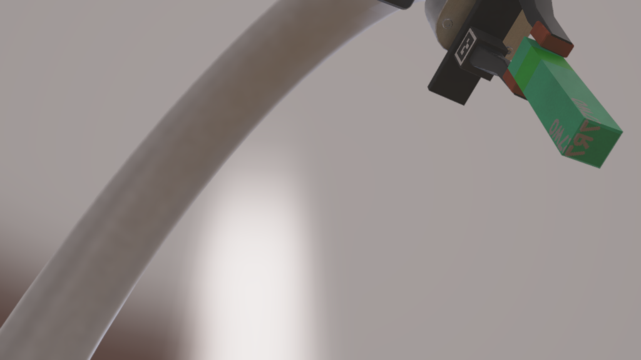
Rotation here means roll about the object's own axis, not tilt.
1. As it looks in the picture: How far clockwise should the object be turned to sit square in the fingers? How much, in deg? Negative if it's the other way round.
4

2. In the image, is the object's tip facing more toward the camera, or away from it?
toward

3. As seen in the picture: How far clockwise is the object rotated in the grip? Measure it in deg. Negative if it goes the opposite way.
-4
